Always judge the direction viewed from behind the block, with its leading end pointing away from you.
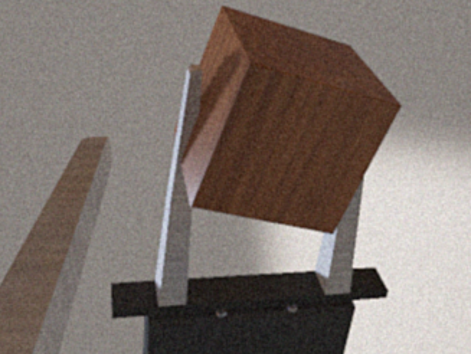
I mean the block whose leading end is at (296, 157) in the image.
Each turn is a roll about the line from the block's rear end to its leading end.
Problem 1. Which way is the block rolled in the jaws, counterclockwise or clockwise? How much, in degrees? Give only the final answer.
counterclockwise, 16°
